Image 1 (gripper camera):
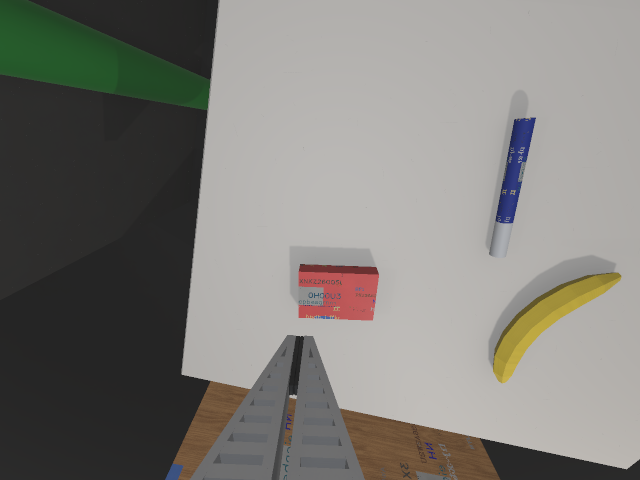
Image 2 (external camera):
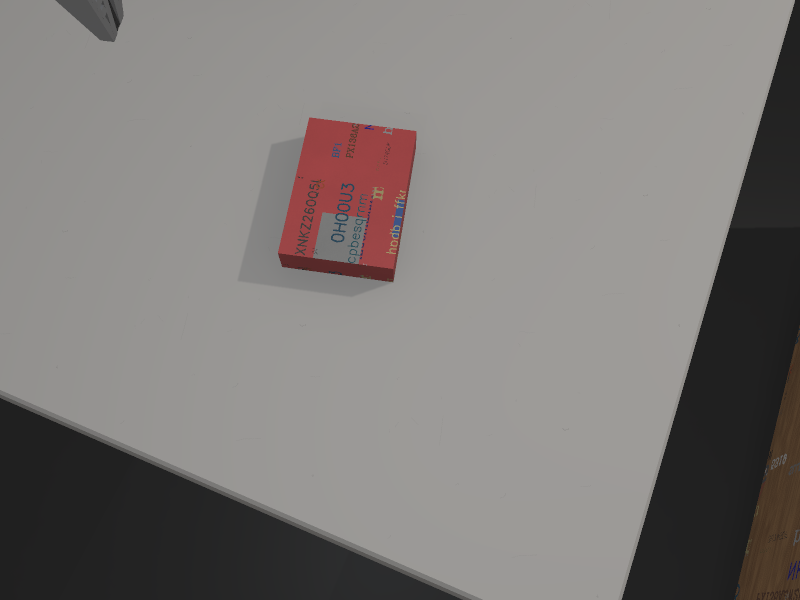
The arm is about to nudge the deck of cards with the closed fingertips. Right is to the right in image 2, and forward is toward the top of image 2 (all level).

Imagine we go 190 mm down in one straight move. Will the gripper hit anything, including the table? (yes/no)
yes
